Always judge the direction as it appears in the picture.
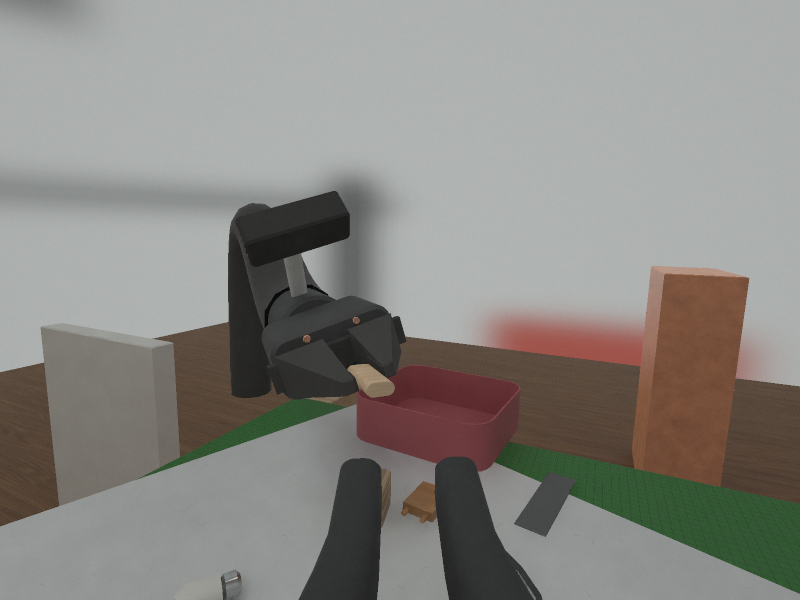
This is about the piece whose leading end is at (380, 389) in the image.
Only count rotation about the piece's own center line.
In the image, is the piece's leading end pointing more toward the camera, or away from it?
toward
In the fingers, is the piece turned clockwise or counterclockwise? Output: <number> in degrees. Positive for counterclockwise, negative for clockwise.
-17
